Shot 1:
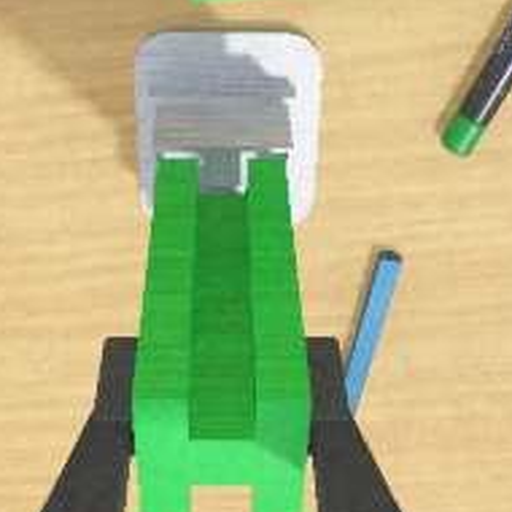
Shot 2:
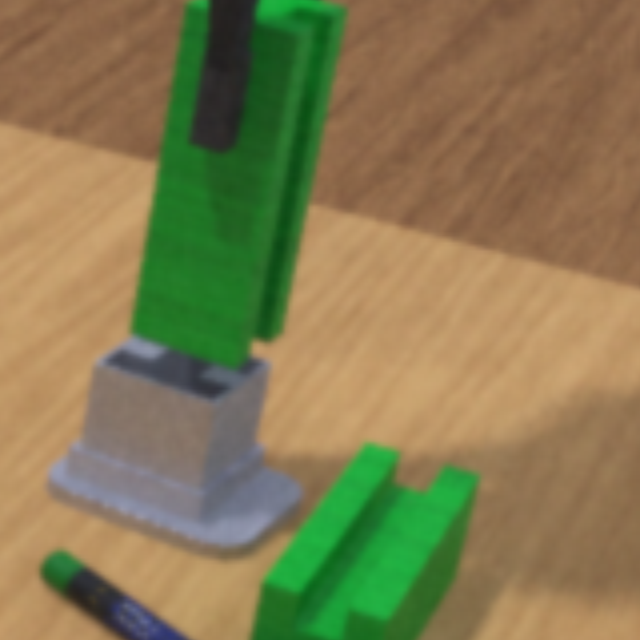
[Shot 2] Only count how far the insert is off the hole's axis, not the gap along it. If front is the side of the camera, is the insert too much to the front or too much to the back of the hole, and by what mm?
Too much to the front, 1.5 mm.

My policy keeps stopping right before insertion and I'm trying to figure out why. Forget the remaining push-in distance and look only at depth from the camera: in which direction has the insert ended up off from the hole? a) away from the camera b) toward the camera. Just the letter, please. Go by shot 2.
b

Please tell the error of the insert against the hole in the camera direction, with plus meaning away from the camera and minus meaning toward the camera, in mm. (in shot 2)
-1.5 mm

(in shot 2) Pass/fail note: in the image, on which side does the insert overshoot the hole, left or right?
Right

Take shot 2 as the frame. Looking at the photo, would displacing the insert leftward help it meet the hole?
Yes

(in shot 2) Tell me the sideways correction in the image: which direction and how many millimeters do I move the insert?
Left, 4.1 mm
